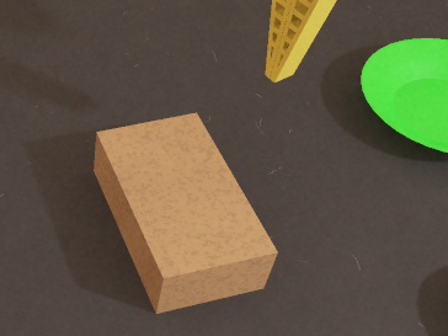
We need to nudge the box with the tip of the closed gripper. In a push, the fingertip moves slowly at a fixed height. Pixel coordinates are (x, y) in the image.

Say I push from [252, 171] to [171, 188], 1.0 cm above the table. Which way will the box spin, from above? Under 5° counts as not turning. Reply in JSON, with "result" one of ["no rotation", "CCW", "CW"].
{"result": "CCW"}
